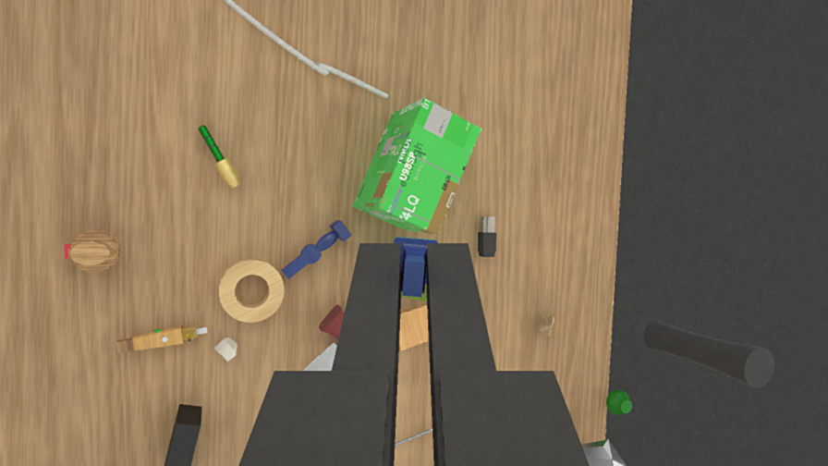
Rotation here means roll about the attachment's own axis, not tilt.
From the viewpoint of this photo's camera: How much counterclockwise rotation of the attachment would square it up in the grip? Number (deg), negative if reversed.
4
